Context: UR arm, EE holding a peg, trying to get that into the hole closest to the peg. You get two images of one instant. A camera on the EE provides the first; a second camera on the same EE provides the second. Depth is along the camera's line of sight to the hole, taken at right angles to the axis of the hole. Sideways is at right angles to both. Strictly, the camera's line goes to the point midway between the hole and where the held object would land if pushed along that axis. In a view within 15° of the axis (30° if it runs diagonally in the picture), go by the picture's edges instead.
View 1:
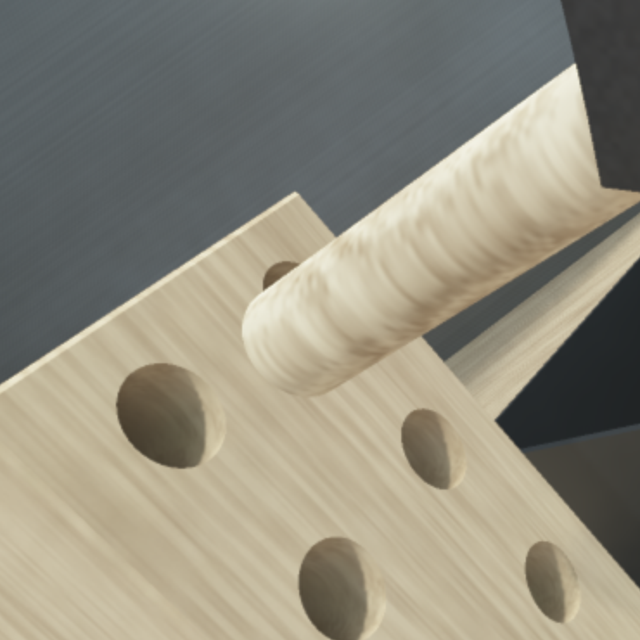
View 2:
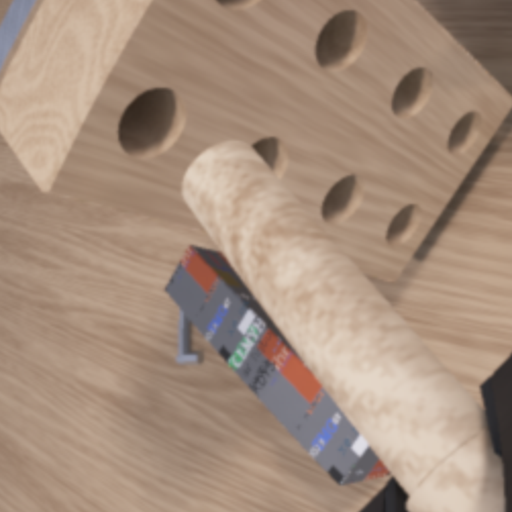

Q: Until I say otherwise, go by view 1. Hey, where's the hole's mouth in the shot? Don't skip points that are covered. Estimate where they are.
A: (173, 414)
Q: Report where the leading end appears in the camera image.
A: (290, 347)
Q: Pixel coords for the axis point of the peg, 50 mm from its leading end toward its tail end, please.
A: (548, 173)
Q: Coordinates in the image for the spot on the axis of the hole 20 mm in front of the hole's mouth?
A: (265, 351)
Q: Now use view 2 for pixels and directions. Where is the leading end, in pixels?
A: (215, 170)
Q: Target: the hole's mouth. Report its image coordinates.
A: (152, 123)
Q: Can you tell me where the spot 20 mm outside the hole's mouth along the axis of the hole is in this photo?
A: (200, 166)
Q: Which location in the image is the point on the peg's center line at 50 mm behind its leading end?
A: (368, 359)
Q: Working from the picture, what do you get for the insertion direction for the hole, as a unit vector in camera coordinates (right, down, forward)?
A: [-0.70, -0.57, 0.42]
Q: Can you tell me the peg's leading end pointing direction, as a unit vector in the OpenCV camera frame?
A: [-0.62, -0.68, 0.40]
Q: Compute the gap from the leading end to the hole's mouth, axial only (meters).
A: 0.0228 m
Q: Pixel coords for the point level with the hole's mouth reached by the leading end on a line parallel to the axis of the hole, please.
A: (160, 121)
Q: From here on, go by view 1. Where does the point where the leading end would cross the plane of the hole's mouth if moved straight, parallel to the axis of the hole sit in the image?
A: (185, 419)
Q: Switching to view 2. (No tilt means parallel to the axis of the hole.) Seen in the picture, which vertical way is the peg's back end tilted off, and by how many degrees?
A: Down, 8°
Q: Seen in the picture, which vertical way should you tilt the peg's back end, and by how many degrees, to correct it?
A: Up, 8°
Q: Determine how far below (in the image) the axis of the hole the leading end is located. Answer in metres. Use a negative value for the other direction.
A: -0.0013
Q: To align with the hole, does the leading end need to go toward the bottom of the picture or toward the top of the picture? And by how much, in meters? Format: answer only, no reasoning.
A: down, 0.0013 m
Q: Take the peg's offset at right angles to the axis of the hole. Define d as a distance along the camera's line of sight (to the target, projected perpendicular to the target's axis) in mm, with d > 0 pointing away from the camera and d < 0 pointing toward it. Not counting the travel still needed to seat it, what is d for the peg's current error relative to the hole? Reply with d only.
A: 1.3
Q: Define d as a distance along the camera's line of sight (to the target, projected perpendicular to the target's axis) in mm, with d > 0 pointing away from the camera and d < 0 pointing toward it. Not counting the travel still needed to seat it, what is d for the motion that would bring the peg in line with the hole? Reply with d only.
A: -1.3
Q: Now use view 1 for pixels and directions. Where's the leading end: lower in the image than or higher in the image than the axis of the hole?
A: lower
